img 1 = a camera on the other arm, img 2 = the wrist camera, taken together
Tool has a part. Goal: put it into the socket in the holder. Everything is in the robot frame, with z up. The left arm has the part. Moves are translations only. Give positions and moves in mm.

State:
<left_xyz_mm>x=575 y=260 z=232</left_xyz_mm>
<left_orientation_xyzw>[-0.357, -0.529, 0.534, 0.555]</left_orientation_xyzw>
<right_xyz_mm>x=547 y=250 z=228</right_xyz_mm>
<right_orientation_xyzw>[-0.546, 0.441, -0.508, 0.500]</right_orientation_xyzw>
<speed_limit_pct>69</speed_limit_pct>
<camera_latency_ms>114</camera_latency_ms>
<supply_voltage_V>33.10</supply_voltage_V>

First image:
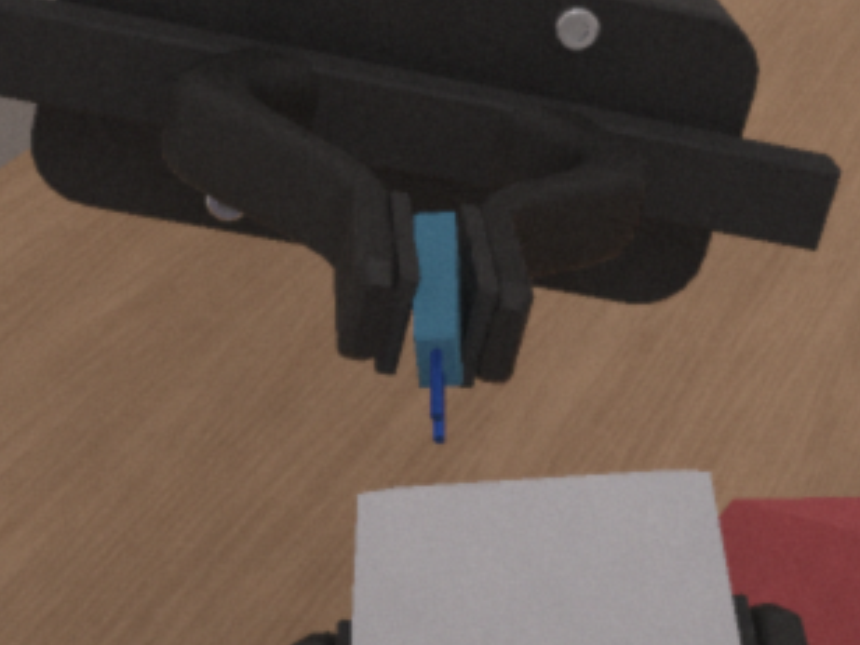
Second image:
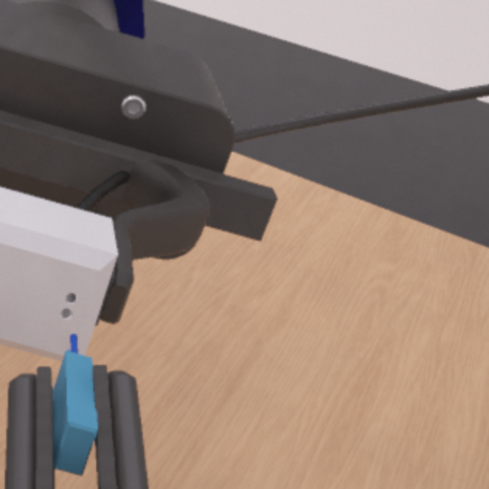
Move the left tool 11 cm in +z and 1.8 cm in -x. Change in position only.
x=-18 y=0 z=110
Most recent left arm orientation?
[-0.357, -0.529, 0.534, 0.555]
